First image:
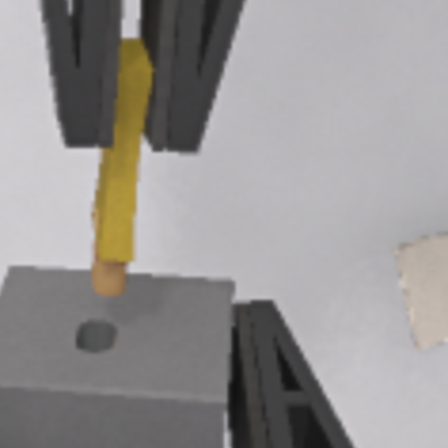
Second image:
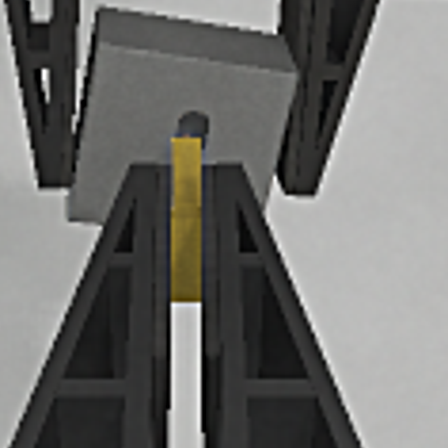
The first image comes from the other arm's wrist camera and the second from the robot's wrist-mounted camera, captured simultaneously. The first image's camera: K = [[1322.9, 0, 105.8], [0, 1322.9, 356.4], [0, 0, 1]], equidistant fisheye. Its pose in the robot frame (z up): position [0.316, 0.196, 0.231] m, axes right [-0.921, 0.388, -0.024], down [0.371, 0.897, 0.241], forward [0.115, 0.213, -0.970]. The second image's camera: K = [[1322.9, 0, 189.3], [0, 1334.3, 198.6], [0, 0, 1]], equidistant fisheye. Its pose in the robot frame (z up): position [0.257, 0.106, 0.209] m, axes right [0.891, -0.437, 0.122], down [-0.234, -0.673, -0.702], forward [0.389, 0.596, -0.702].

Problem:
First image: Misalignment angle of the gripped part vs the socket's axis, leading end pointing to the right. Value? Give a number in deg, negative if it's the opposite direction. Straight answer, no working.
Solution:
-4
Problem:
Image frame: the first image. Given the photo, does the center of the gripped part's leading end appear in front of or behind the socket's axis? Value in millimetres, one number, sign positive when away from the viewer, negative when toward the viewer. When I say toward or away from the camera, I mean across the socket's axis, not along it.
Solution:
0.1
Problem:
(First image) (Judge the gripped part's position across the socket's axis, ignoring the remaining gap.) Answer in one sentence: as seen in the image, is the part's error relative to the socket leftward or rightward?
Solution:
Its error is rightward.
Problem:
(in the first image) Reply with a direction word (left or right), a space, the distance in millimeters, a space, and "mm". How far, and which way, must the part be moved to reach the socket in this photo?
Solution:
left 1.3 mm
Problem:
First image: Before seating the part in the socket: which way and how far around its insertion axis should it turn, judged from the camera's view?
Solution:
clockwise 11°
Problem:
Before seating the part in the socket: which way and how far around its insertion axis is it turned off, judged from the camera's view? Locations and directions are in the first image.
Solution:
counterclockwise 11°
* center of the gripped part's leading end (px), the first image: [108, 283]
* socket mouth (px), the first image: [96, 335]
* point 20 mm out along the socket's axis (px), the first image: [98, 178]
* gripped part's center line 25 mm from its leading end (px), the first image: [127, 75]
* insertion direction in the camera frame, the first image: [-0.02, 0.86, 0.51]
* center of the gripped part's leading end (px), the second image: [186, 157]
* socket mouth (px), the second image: [192, 135]
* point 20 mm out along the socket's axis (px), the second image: [202, 201]
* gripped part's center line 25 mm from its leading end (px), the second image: [186, 250]
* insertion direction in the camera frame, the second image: [-0.07, -0.47, 0.88]
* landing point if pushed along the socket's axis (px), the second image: [183, 135]
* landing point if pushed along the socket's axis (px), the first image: [107, 335]
